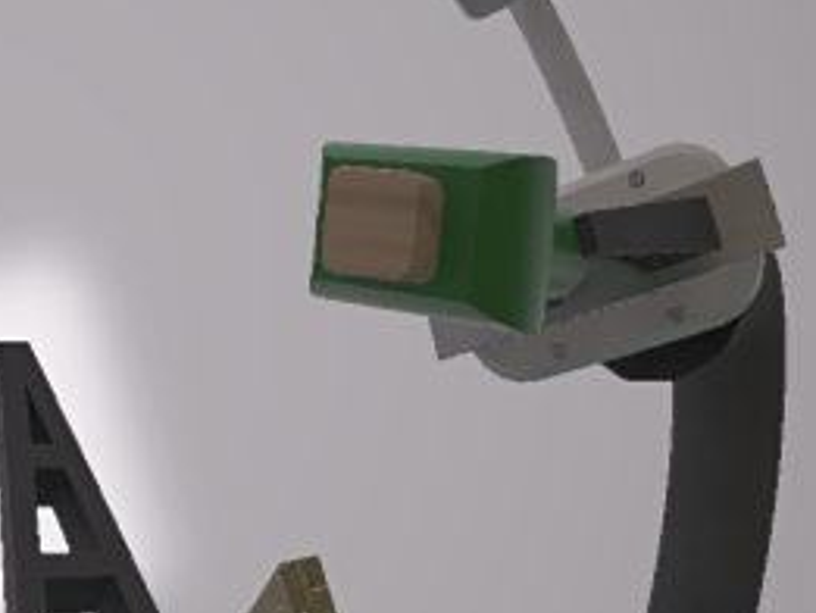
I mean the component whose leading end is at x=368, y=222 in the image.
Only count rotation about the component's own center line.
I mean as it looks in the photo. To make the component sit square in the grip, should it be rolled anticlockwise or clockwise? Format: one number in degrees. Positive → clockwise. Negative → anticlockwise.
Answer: -25
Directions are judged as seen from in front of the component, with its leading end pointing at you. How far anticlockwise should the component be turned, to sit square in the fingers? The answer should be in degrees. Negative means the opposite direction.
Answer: 25
